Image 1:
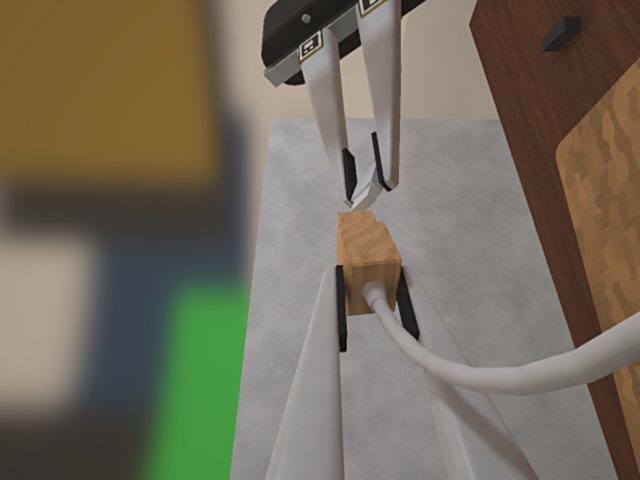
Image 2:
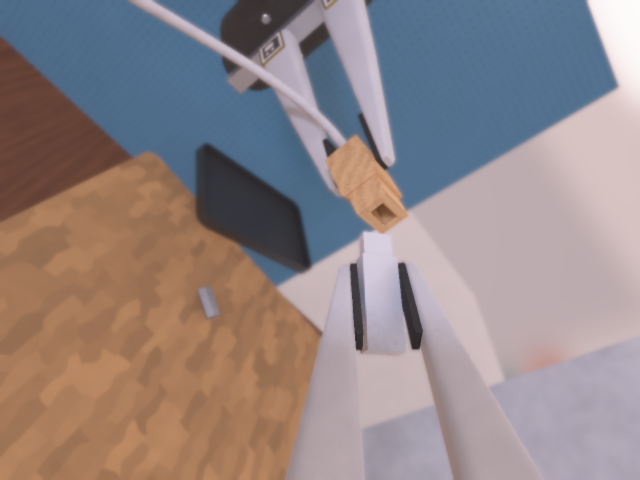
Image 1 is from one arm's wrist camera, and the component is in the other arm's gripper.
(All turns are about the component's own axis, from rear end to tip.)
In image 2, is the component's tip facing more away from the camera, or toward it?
away

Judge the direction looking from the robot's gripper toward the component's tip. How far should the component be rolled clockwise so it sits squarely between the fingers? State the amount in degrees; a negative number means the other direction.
-18

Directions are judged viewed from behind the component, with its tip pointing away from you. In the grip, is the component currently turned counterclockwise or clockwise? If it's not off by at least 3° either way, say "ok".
clockwise
